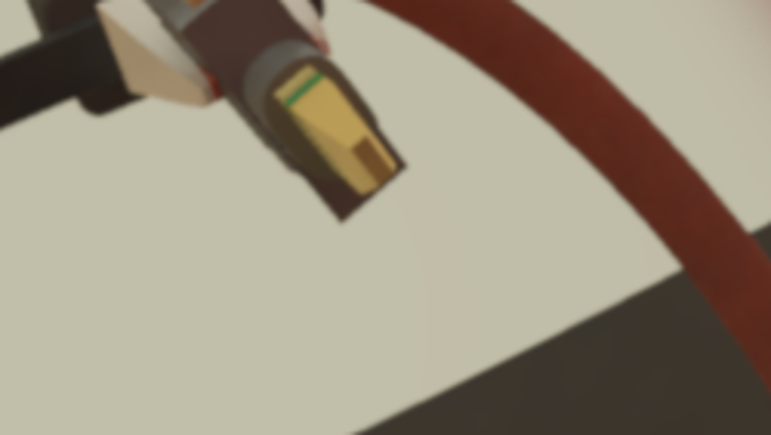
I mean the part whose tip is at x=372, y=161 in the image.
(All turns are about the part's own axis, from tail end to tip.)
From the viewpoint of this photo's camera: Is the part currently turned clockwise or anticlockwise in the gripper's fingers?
anticlockwise

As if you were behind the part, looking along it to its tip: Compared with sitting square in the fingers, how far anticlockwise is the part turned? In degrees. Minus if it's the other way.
-20
